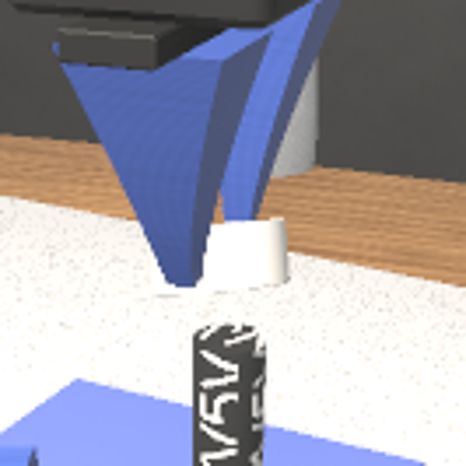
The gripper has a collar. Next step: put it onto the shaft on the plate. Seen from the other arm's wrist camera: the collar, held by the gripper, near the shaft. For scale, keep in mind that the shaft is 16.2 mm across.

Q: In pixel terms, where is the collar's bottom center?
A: [220, 287]
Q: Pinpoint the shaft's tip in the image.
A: [229, 338]
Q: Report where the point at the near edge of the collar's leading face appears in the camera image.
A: [217, 292]
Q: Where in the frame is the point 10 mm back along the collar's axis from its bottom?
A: [216, 241]
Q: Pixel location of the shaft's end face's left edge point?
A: [192, 337]
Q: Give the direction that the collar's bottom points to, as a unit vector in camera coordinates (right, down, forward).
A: [0.08, 0.99, 0.11]
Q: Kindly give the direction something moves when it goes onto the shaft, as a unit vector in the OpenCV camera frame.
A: [-0.04, 0.91, 0.41]
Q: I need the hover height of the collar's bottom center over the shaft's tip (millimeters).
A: 10.5 mm
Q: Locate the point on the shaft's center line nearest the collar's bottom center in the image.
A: [230, 293]
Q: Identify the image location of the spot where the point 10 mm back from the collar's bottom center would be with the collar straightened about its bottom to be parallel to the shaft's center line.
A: [221, 244]
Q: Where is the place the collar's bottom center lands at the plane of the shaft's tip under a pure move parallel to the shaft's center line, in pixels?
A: [220, 331]
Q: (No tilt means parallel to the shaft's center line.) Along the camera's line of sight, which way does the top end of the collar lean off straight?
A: Away from the camera
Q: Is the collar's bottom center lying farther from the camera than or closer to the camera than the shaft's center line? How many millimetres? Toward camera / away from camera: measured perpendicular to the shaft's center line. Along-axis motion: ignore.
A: farther, 3.5 mm
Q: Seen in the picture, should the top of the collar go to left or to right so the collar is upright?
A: right
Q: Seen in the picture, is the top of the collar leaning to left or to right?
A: left
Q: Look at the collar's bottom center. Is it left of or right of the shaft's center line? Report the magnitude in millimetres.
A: left, 2.2 mm
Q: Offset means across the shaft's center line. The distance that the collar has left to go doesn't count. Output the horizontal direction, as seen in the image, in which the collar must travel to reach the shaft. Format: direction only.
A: right
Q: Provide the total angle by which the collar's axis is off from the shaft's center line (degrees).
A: 19 deg
